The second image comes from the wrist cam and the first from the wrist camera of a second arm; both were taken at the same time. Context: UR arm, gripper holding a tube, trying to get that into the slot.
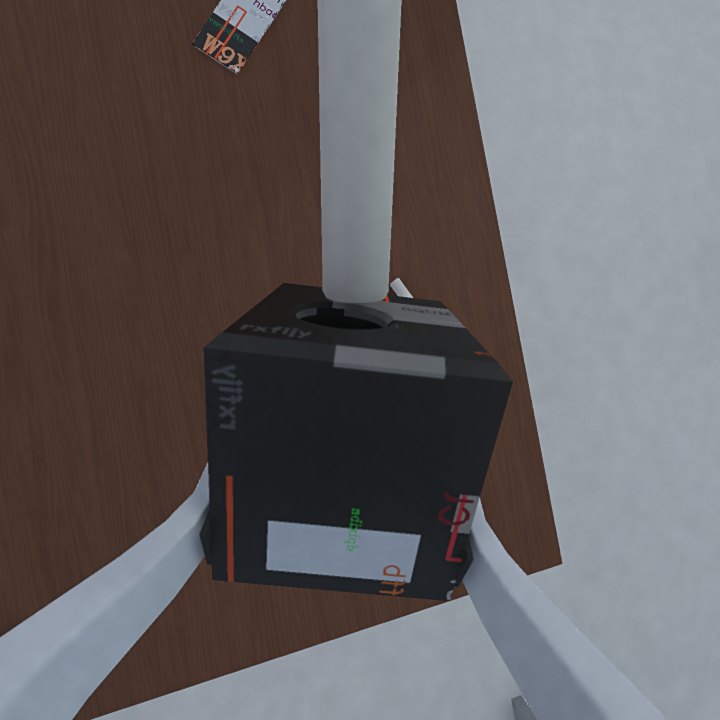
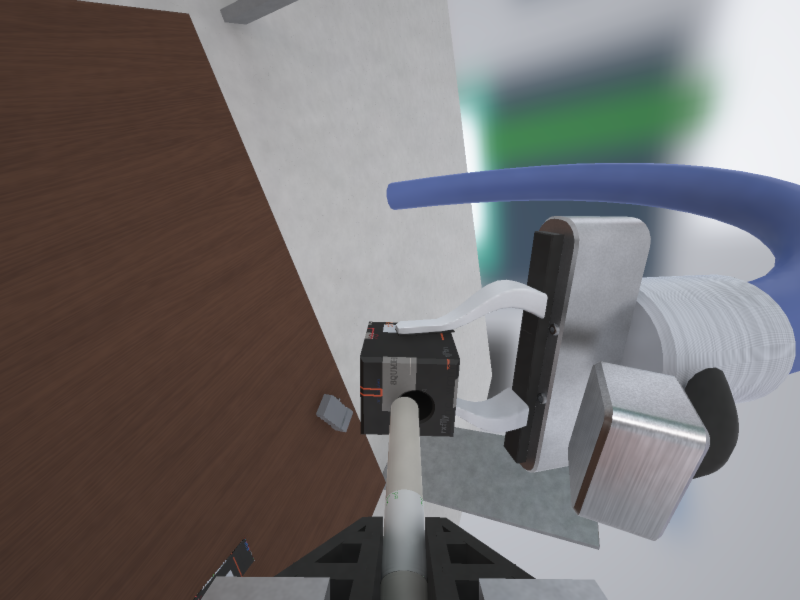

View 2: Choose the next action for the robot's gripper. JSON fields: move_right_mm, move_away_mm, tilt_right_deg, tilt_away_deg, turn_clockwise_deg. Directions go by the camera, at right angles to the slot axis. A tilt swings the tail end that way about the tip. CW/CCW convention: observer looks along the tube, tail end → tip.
{"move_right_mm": 3.7, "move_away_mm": 1.8, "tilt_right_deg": 0, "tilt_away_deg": -6, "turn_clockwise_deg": 0}

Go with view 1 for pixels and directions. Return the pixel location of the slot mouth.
(342,313)

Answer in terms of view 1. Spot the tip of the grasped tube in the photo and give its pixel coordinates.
(355,296)

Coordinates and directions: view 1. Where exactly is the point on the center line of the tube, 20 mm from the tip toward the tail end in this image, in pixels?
(357,144)

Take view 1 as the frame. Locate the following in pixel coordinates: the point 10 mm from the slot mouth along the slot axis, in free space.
(350,240)

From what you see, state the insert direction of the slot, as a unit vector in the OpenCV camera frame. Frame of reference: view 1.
[-0.12, 0.93, 0.35]

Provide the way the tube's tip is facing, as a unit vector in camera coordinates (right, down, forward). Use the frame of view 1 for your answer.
[-0.02, 0.94, 0.35]

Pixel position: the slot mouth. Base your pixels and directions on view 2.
(414,407)

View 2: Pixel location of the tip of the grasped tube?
(404,406)

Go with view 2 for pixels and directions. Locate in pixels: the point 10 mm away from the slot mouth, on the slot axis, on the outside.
(415,425)

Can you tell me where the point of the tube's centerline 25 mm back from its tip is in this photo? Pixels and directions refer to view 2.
(404,466)

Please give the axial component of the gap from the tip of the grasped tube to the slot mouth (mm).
1.9

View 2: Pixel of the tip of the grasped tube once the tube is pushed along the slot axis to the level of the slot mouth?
(404,403)

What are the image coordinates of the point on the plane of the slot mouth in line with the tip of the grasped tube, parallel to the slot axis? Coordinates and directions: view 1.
(354,309)
